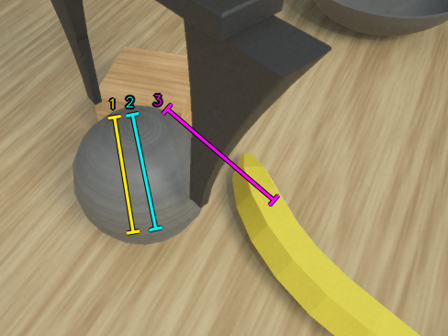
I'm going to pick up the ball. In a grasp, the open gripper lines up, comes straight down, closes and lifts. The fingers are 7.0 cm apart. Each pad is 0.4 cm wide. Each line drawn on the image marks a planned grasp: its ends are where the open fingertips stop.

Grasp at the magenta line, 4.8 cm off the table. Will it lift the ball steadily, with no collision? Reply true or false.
false
